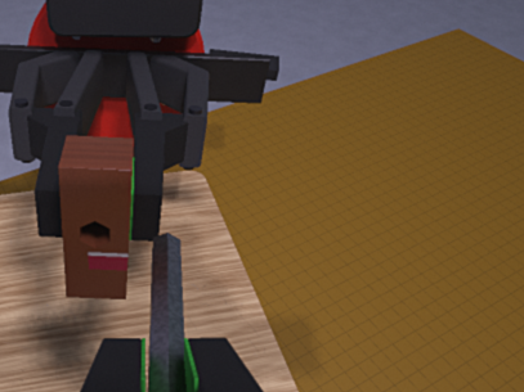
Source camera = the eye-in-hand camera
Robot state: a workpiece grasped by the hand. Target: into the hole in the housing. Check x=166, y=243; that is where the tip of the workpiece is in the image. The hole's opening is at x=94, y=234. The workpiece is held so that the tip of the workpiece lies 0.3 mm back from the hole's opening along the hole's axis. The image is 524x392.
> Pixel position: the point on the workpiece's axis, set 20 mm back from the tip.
x=166, y=299

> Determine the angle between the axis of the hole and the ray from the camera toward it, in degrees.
37.9

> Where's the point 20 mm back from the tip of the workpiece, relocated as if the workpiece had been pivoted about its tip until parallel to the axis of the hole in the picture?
x=169, y=299

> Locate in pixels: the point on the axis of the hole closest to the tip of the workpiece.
x=94, y=235

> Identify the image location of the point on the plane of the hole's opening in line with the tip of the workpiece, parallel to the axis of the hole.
x=166, y=242

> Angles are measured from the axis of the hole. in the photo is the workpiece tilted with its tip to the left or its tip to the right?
right

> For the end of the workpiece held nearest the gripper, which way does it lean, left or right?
left

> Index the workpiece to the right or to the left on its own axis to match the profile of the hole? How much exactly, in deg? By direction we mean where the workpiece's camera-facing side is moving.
0.6° left

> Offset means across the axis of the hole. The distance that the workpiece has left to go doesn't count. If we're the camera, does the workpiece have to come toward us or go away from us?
toward us

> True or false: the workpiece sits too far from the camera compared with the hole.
True
